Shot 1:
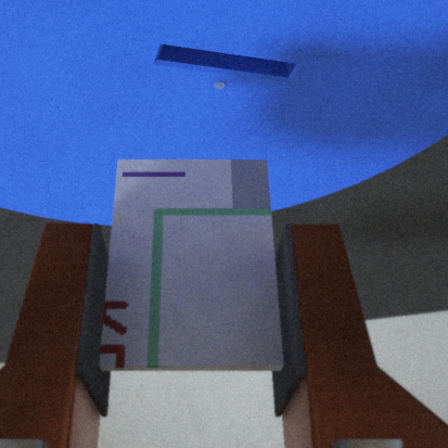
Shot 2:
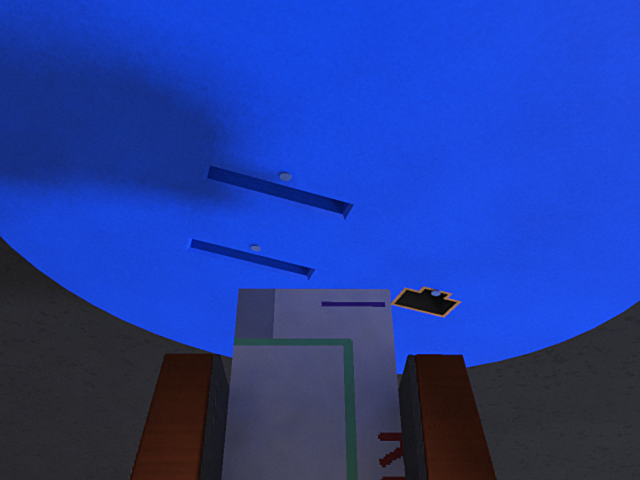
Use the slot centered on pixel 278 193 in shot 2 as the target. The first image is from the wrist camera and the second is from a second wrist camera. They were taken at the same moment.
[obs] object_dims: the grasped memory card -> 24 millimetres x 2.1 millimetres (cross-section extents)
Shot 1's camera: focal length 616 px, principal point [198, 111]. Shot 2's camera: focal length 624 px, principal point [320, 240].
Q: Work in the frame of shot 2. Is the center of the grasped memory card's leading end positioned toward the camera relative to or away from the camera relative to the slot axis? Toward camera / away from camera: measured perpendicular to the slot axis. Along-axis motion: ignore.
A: toward
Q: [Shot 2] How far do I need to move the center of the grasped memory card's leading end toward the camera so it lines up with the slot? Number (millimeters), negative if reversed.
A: -2
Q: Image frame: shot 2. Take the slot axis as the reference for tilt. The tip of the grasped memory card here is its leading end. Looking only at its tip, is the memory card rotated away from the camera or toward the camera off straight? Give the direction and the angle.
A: Away from the camera, 3°
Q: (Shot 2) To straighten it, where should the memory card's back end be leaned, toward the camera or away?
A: It should be leaned away from the camera.
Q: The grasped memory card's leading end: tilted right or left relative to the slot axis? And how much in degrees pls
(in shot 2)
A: 6° left
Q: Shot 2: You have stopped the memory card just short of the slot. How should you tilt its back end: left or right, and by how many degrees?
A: Left, 6°
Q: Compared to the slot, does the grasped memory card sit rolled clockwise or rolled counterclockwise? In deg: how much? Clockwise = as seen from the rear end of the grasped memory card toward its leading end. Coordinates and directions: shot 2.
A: 17° counterclockwise
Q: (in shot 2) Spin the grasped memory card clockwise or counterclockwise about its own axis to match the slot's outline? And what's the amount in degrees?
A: 17° clockwise
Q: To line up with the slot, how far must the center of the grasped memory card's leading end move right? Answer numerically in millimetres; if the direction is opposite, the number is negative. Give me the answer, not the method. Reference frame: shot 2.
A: -9
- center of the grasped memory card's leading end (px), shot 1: [192, 161]
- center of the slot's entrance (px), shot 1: [229, 64]
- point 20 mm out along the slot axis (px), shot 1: [245, 153]
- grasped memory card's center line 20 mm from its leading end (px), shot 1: [191, 280]
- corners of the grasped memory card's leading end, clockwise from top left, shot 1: [117, 158], [266, 158], [265, 165], [119, 165]
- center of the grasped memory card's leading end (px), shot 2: [314, 291]
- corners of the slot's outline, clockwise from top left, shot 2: [209, 167], [349, 205], [342, 217], [206, 181]
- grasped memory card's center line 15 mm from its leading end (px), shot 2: [313, 378]
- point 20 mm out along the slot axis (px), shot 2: [261, 289]
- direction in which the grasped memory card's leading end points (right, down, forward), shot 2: [0.00, -0.80, 0.60]
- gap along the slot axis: 20 mm
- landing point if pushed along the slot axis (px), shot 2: [326, 193]
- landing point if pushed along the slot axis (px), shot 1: [181, 71]
